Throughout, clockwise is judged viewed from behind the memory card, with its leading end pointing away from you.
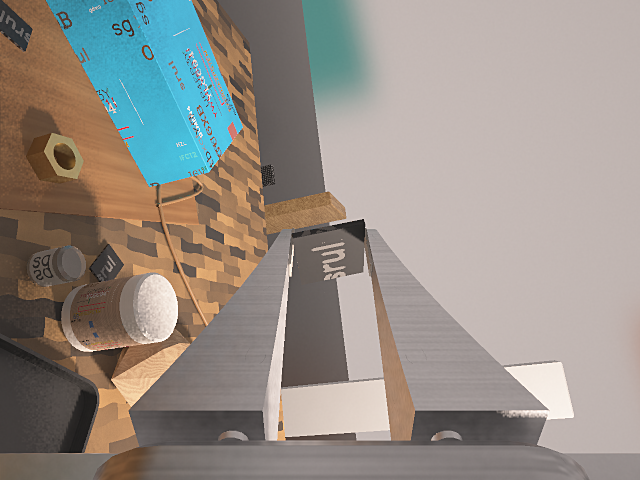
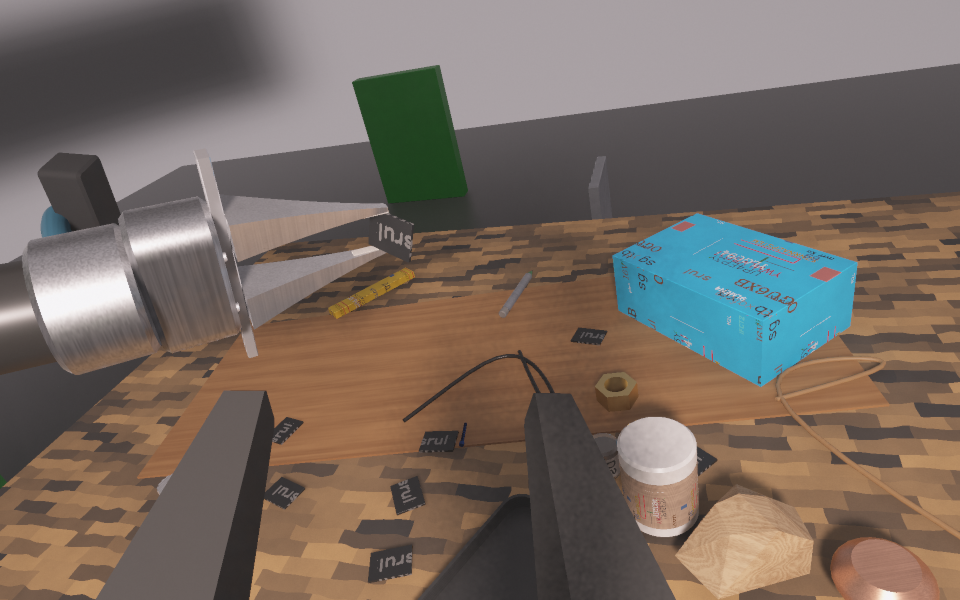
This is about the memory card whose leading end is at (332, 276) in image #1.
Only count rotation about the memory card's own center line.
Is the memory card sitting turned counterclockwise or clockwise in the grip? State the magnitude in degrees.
Counterclockwise, 11°
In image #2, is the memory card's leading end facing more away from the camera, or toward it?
Toward
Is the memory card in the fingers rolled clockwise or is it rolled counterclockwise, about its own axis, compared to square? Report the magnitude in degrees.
Counterclockwise, 11°
